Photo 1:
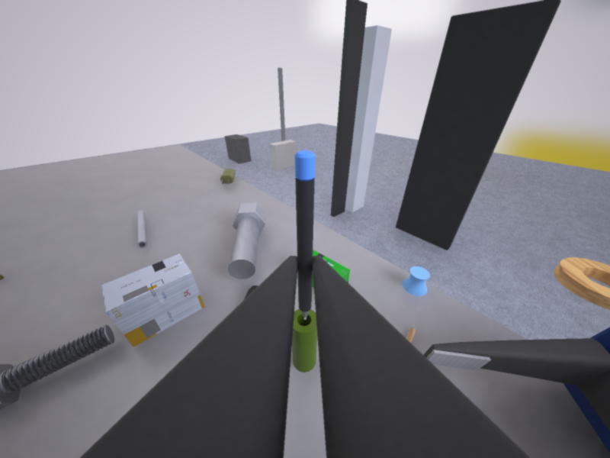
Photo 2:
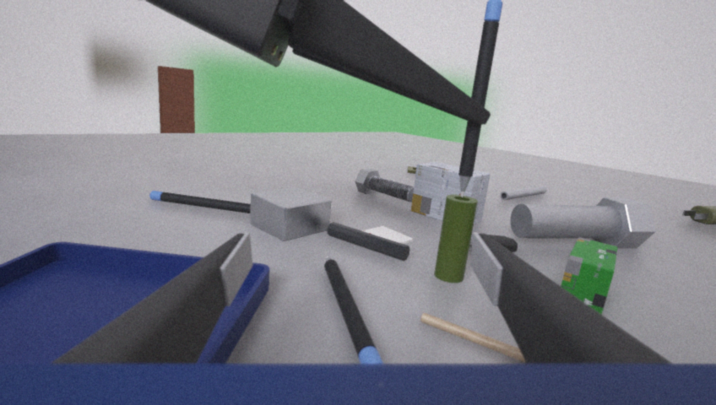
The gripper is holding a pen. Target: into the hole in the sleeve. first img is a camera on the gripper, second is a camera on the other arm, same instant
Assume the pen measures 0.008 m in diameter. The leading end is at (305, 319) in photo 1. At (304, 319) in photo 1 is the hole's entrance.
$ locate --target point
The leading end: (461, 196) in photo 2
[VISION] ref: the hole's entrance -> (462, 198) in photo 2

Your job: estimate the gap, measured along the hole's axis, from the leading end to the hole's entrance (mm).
1

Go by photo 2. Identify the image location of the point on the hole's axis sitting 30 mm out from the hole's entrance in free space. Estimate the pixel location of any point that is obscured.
(470, 147)

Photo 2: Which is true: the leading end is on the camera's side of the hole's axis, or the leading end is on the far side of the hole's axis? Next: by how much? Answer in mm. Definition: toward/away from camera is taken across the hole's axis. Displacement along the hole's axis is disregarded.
1 mm to the camera's side

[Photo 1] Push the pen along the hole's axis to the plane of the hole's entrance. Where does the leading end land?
(305, 320)

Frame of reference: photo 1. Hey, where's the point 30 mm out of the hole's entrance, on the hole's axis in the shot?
(304, 287)

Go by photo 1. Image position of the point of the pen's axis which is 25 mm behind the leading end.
(305, 292)

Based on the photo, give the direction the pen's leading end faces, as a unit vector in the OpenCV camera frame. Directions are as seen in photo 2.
[-0.10, 0.96, 0.26]

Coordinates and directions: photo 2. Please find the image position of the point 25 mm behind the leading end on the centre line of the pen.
(469, 153)

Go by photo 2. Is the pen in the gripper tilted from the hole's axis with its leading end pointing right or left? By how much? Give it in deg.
0.0°

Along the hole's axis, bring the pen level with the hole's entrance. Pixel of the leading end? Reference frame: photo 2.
(461, 198)
